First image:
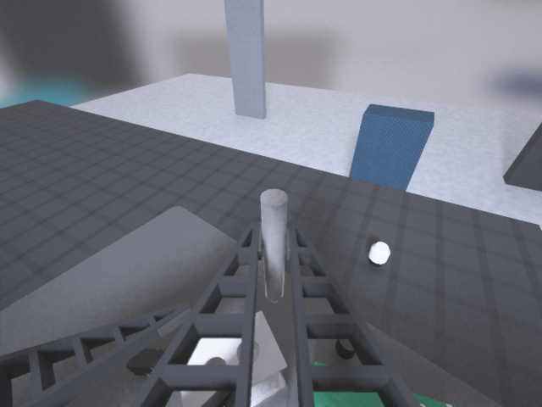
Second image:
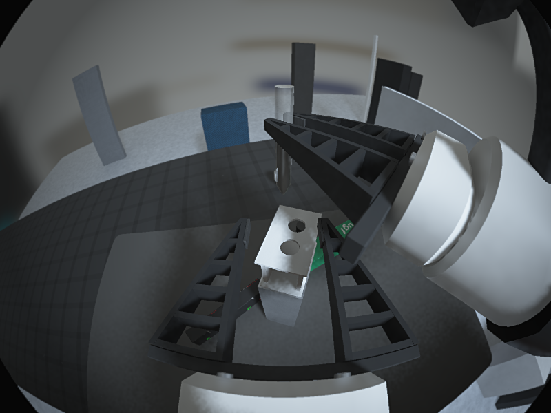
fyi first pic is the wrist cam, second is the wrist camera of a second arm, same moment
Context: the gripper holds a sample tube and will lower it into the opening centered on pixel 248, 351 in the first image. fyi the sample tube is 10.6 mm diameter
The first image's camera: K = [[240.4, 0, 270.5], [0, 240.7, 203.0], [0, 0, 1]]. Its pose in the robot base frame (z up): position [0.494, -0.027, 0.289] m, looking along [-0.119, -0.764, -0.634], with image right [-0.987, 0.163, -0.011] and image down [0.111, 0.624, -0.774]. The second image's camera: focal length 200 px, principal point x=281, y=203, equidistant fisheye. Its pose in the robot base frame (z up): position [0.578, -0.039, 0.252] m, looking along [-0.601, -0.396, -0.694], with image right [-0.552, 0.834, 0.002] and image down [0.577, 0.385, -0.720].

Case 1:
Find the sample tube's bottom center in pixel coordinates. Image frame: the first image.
x=274, y=301
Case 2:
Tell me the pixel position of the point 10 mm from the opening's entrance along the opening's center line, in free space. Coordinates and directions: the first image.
x=246, y=343
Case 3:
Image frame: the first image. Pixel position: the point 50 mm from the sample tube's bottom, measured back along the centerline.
x=274, y=245
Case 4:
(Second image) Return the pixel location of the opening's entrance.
x=296, y=225
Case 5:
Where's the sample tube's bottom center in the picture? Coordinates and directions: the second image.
x=283, y=193
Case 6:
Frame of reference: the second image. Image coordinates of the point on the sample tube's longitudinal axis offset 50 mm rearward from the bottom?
x=284, y=132
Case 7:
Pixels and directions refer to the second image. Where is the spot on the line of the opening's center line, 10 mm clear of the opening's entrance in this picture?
x=297, y=215
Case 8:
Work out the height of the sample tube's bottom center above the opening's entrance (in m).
0.004 m
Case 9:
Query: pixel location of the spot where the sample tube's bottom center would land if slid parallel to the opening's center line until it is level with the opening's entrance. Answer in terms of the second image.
x=283, y=197
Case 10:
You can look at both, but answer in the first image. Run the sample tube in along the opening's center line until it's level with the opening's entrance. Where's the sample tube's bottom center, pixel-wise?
x=274, y=304
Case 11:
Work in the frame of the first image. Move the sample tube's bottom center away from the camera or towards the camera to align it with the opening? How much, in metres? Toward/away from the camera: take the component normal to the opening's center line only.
Towards, 0.024 m
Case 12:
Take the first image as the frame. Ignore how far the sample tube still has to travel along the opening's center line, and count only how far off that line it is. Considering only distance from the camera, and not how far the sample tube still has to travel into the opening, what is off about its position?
It is too far from the camera
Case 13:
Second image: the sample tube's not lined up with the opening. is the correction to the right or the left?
to the right
